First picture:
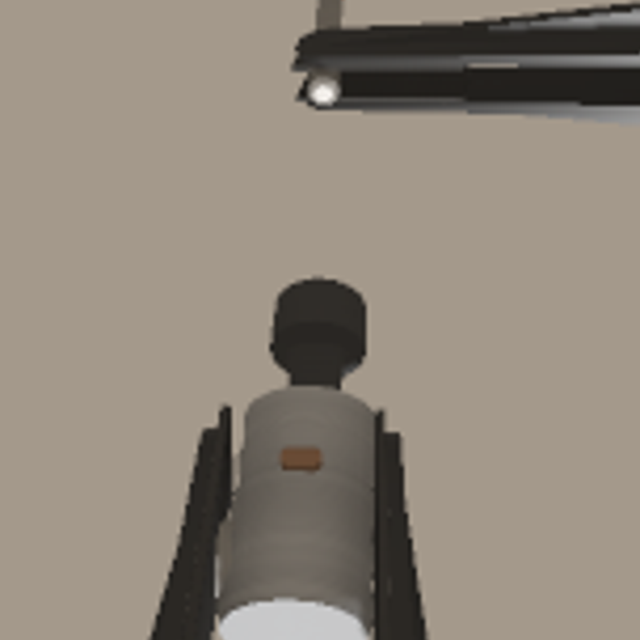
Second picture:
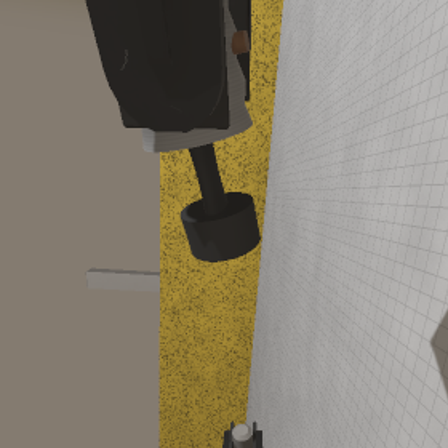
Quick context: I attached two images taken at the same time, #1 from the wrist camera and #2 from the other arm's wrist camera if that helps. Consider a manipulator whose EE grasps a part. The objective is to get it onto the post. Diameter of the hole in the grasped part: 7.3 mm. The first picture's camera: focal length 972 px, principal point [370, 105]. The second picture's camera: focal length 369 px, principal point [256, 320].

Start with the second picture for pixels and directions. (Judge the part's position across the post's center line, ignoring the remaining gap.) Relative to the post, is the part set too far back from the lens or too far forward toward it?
Too far forward toward the lens, 2.1 mm.

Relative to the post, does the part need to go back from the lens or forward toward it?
Back from the lens, 2.1 mm.

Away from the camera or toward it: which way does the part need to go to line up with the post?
away

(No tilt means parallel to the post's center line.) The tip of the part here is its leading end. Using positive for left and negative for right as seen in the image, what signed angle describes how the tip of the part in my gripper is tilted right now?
-9°

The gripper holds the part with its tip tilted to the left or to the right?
The tip is tilted to the right.

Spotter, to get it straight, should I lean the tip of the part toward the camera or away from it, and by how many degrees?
Away from the camera, 4°

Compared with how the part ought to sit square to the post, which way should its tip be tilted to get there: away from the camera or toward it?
Away from the camera
